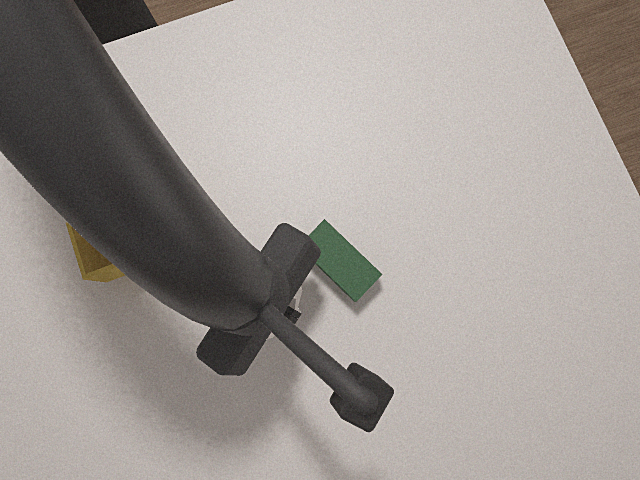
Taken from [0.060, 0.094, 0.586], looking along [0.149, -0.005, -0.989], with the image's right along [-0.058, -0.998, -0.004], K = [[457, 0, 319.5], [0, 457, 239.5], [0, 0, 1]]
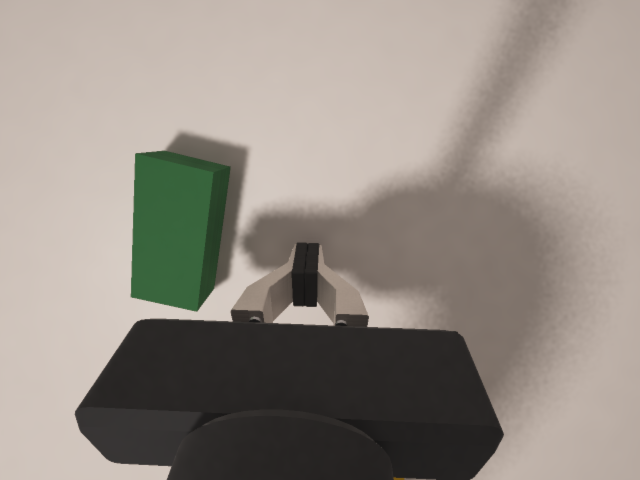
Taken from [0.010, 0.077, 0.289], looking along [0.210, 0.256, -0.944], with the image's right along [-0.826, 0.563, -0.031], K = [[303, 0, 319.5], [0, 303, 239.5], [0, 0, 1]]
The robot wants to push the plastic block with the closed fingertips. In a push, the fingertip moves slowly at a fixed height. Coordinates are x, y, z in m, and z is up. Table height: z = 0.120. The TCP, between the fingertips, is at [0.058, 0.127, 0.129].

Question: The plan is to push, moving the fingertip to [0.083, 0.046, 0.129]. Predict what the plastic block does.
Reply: It slides, and turns counterclockwise by about 40° (seen from above).

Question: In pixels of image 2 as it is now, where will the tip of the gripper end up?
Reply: [180, 164]

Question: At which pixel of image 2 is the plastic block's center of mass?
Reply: [180, 231]

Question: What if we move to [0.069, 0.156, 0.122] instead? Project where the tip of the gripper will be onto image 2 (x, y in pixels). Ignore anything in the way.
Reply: [321, 299]

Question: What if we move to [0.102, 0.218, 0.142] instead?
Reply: [332, 412]
